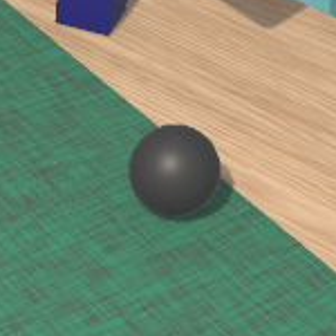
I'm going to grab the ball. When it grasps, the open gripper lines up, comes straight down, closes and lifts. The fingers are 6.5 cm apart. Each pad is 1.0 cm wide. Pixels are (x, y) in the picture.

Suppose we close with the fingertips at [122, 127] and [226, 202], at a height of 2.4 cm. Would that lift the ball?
Yes.
